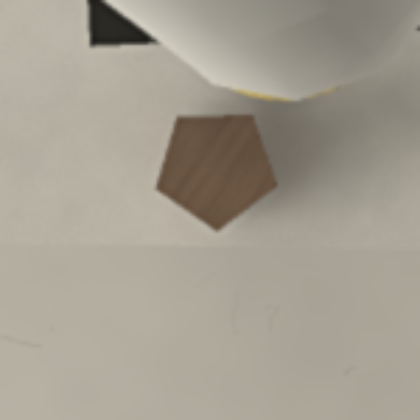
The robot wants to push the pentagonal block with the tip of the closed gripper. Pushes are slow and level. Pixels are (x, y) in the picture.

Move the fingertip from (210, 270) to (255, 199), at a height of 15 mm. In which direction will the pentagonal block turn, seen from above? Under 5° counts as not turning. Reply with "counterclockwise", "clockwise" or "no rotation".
counterclockwise
